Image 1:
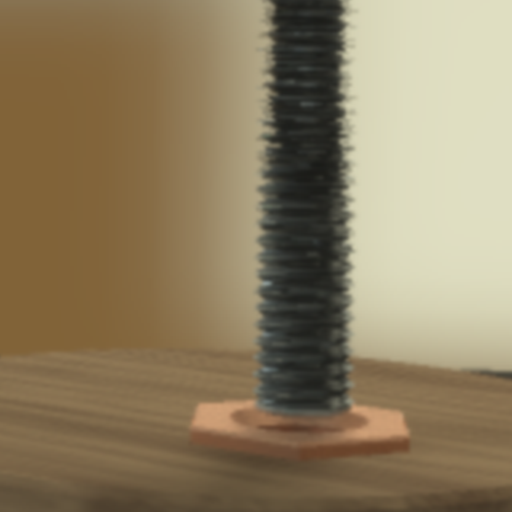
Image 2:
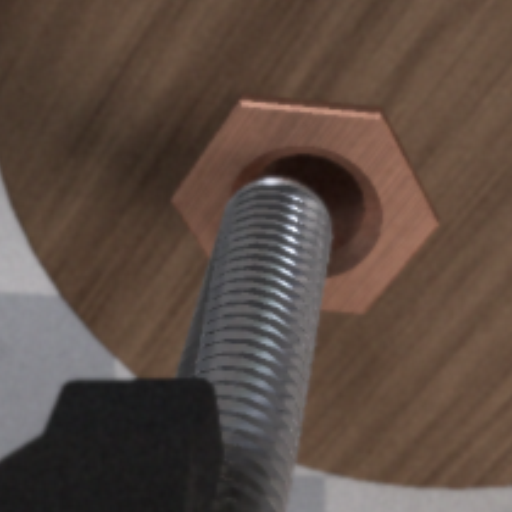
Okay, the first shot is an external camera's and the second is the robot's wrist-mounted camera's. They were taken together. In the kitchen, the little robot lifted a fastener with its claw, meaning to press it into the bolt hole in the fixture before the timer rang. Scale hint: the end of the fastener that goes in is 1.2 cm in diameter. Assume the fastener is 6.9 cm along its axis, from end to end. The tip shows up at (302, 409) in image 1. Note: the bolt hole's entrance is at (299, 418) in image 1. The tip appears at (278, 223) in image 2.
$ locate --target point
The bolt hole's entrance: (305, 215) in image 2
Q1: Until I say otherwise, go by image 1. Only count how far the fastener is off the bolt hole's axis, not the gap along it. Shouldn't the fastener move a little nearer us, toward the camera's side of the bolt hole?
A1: No
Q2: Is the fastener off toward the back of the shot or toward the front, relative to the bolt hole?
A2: Toward the front
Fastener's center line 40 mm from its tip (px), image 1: (306, 72)
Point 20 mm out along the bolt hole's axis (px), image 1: (303, 254)
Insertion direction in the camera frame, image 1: [-0.01, 0.99, 0.12]
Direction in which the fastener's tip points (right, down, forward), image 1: [0.01, 0.99, 0.12]
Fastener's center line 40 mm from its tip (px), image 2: (223, 464)
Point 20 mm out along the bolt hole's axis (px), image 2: (285, 320)
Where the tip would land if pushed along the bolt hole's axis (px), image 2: (279, 215)
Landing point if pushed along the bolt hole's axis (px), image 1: (302, 423)
